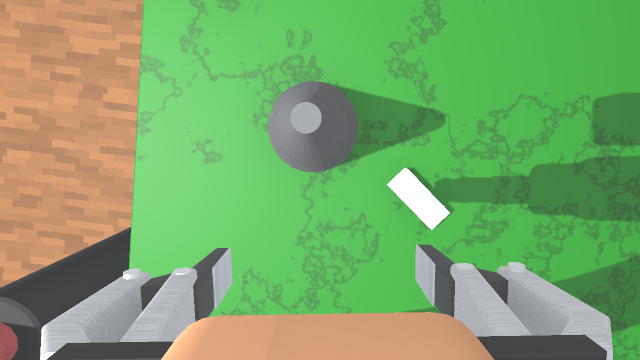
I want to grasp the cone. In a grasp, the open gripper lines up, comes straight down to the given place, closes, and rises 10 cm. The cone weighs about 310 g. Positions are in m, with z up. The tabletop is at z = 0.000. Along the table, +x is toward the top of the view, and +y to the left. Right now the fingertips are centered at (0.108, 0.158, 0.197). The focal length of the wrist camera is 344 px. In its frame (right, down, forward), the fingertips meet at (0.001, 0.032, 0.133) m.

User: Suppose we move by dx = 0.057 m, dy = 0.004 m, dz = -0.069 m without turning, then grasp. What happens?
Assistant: It's held firmly, and lifts cleanly.
